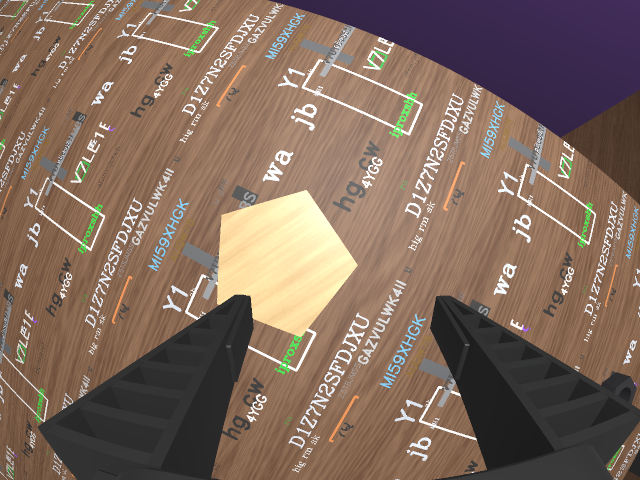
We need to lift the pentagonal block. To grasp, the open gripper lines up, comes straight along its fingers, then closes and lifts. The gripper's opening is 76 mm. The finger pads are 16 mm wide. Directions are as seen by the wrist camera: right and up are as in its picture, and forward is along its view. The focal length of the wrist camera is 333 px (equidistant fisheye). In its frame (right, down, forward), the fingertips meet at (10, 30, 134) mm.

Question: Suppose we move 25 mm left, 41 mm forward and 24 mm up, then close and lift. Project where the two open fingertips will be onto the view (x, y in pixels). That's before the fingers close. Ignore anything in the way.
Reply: (222, 250) and (363, 252)

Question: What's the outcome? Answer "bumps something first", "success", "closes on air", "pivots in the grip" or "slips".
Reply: success

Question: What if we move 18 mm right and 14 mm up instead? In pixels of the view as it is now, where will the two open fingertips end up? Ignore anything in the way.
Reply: (294, 280) and (471, 279)

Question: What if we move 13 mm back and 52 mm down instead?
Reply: (252, 434) and (431, 432)
